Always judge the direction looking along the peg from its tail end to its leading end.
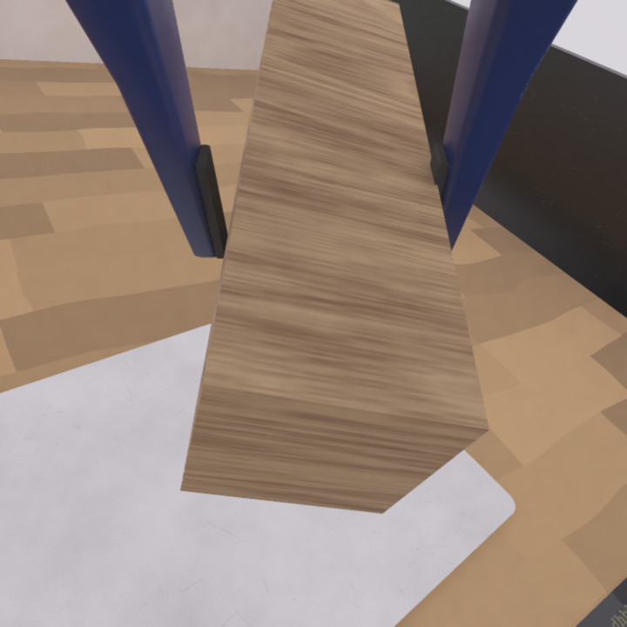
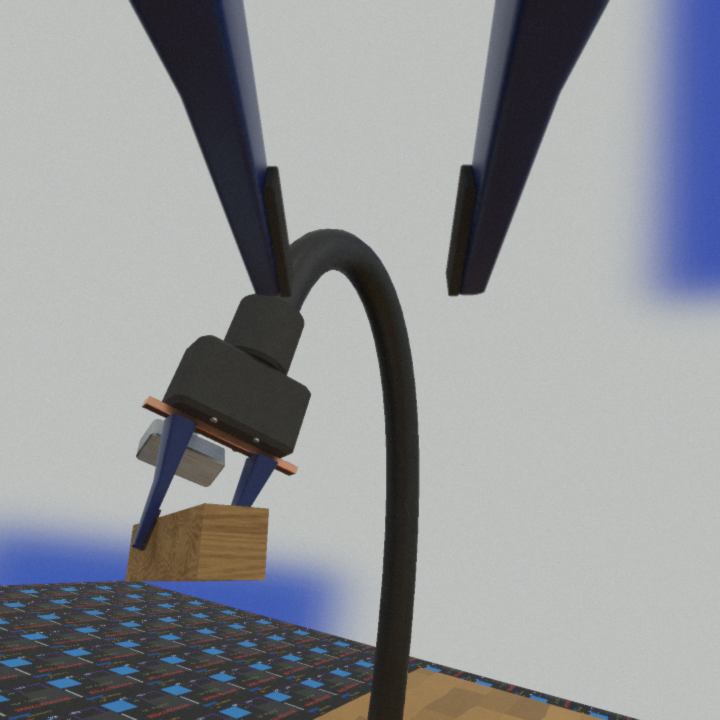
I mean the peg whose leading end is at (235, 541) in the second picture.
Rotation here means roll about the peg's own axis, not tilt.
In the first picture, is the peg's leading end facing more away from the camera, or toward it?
Away
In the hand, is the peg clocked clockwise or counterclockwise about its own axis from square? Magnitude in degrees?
Clockwise, 17 degrees
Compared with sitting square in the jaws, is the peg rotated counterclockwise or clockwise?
Clockwise
